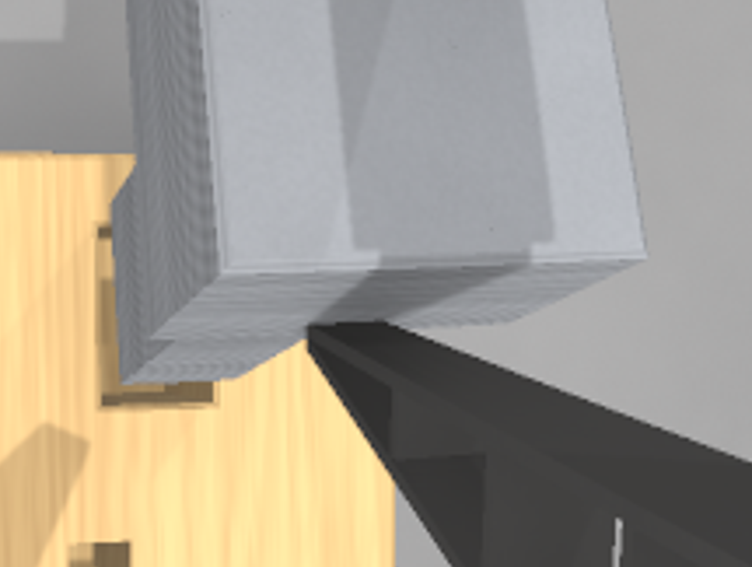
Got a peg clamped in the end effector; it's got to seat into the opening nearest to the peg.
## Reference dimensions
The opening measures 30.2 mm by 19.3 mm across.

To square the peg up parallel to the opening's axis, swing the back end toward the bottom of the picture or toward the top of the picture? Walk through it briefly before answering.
Tip at (172, 291)
50 mm back along its center line: (250, 215)
If it were straight, that would be at (252, 283)
The difference has a component of 68.4 px toward the top of the picture
At about 7.71 px/mm, that's 68.4 / 7.71 = 8.9 mm
Its back end leans asin(8.9 / 50) = 10° that way, so its tip points toward the bottom of the picture
Answer: Down

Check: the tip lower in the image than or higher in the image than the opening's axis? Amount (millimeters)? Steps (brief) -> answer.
Tip at (172, 291), opening at (157, 314)
Gap along the axis ≈ 10.3 mm
Pushed straight in, it lands at (159, 293)
Its miss has a component of 21.8 px toward the top of the picture
Scale that way ≈ 5.93 px/mm
Offset = 21.8 / 5.93 = 3.7 mm
Answer: 3.7 mm higher

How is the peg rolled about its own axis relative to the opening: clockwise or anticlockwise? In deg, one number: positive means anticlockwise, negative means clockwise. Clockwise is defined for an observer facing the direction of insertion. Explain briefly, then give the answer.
Across its tip, its midline runs from (165, 203) to (178, 382)
Matched to the opening, that would run from (166, 203) to (177, 382)
So it's rolled about 1° anticlockwise
Answer: 1
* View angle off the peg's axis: 17°
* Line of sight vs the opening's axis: 11°
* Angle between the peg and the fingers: 19°
